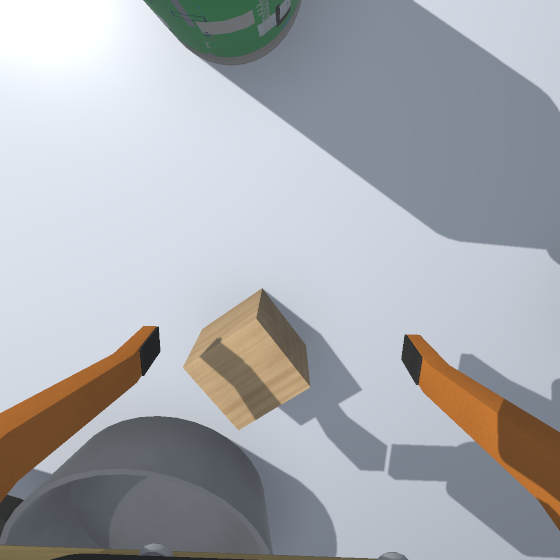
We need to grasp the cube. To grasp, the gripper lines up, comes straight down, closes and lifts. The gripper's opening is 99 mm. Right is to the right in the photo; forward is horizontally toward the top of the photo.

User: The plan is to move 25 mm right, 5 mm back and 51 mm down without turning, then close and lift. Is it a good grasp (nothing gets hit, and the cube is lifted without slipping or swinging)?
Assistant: No
